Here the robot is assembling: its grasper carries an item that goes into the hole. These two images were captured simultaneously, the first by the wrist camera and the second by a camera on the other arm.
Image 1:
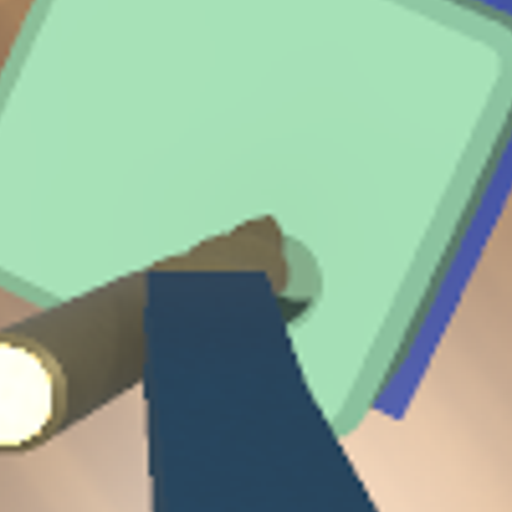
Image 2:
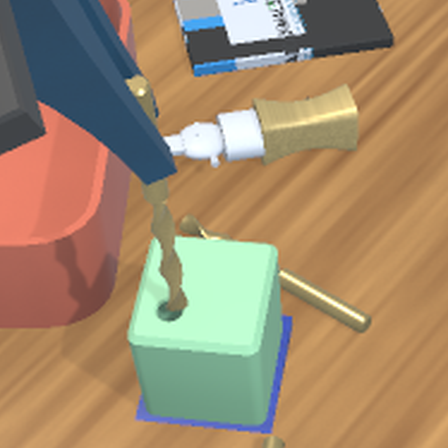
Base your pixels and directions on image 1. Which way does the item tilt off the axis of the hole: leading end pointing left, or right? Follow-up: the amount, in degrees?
Right, 1°
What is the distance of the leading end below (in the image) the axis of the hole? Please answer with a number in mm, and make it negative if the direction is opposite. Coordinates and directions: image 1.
-2
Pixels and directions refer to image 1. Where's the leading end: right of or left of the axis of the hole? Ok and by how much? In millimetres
0 mm
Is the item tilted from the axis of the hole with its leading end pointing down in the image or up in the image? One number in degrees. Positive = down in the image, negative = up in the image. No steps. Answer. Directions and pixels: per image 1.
0
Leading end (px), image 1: [266, 254]
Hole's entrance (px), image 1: [270, 283]
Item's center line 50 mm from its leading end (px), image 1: [89, 350]
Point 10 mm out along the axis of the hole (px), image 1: [246, 300]
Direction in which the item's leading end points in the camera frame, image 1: [0.25, 0.10, 0.96]
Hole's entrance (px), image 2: [169, 309]
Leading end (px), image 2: [177, 306]
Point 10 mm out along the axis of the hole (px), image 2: [164, 282]
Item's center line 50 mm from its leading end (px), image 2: [147, 145]
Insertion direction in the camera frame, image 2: [0.05, 0.48, 0.88]
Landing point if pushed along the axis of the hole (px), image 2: [177, 306]
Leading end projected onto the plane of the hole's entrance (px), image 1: [267, 254]
